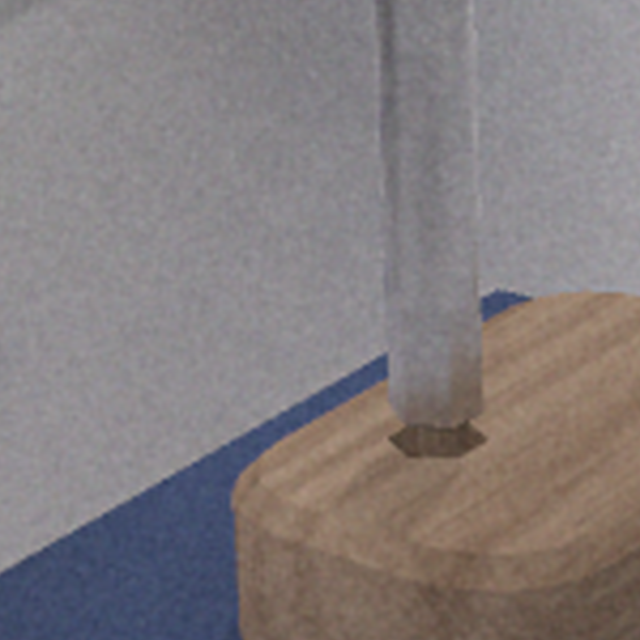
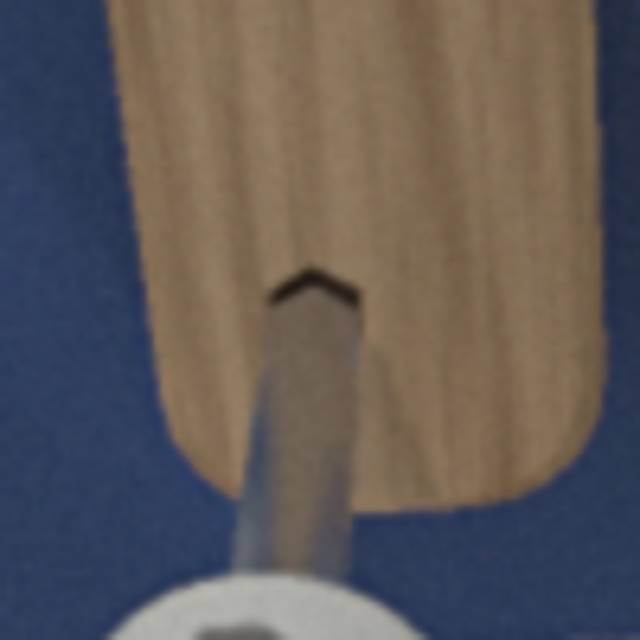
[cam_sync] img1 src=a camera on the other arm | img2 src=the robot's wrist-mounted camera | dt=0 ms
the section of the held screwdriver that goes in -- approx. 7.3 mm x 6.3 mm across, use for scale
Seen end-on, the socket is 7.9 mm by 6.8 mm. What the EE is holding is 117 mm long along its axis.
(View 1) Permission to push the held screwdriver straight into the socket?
Not yet. Twist the held screwdriver 6 degrees anticlockwise, as seen from its rear end. Then push it straight in.

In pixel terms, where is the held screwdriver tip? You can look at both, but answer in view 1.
(436, 414)

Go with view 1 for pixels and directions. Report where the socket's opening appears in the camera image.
(438, 439)

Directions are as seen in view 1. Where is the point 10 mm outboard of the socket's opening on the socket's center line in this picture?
(434, 320)

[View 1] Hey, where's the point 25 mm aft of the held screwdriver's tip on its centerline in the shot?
(427, 109)

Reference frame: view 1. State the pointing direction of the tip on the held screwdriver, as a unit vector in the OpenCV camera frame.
[0.06, 0.94, 0.34]

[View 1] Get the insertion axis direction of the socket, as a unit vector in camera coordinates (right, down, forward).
[0.06, 0.94, 0.34]

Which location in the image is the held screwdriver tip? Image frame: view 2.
(313, 331)

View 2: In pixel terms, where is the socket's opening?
(314, 316)

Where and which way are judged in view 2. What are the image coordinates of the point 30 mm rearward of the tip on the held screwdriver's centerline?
(290, 553)

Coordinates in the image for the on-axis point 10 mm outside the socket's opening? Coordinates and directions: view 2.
(307, 384)

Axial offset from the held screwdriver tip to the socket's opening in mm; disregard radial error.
2 mm

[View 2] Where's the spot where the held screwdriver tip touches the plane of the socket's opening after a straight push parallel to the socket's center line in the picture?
(314, 317)

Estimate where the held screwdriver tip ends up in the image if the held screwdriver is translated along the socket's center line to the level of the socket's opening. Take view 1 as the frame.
(437, 439)

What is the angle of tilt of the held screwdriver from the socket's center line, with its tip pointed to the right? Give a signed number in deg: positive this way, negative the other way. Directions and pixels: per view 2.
0
